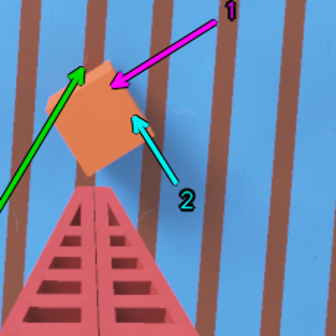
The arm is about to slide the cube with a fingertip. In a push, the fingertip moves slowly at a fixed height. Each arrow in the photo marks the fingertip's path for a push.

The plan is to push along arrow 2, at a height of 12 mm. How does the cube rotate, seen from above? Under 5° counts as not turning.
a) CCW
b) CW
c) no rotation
a
